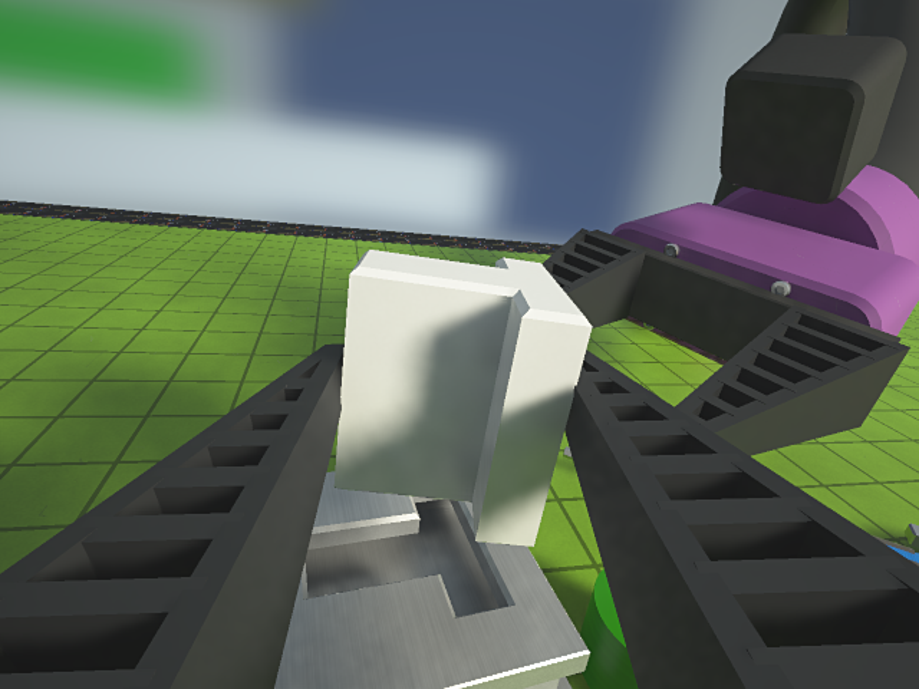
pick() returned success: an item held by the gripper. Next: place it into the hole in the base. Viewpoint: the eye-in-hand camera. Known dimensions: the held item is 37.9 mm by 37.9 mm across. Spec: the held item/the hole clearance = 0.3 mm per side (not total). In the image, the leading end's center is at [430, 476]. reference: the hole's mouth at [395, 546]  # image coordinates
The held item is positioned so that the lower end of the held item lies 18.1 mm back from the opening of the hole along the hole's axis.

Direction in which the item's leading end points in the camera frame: [-0.15, 0.92, 0.37]
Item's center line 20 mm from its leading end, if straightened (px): [440, 394]
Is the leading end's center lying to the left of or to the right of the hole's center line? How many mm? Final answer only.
6.0 mm right
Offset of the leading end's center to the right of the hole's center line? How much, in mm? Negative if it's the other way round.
6.0
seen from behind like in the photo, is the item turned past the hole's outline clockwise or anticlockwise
clockwise
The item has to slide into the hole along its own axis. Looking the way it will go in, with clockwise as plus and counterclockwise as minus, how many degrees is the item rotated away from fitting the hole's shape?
+17°
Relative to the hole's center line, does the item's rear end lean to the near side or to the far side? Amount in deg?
1° to the far side
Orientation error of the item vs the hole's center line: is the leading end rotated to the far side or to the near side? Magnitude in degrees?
1° to the near side
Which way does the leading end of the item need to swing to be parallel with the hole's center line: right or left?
Right
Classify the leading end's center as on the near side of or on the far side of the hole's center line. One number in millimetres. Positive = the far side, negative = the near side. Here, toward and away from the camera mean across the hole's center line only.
2.0
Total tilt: 2°
